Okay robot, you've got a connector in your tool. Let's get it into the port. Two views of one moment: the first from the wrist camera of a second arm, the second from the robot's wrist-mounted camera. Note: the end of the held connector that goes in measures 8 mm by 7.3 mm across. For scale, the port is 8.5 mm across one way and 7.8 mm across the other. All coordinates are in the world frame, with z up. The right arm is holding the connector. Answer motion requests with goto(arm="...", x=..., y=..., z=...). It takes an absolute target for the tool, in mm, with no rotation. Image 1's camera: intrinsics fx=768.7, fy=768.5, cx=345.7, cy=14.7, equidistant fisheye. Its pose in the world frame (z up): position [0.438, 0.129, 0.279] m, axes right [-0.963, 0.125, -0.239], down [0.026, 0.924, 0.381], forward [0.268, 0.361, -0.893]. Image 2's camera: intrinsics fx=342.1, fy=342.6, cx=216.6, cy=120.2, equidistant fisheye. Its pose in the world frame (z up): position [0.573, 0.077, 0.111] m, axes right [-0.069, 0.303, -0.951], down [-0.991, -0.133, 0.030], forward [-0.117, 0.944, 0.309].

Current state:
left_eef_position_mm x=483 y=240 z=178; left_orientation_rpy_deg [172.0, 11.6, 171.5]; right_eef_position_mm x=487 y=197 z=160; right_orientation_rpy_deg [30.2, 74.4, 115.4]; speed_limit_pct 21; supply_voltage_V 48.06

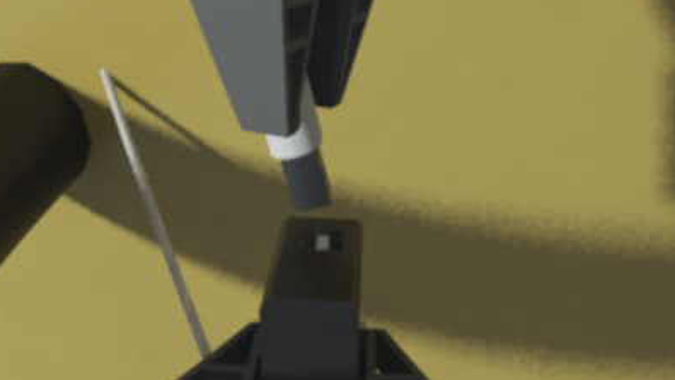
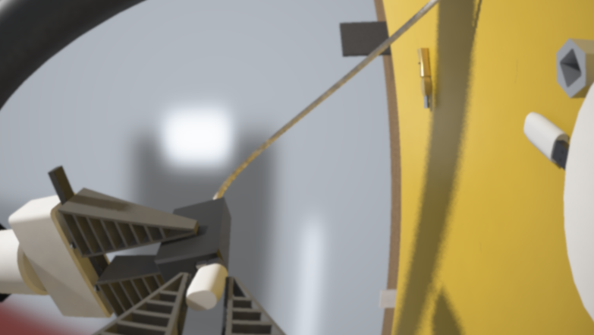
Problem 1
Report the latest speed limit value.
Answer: 21%

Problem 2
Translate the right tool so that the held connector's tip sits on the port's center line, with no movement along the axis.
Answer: goto(arm="right", x=483, y=196, z=168)

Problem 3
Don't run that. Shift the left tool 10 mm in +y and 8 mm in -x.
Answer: goto(arm="left", x=475, y=250, z=178)
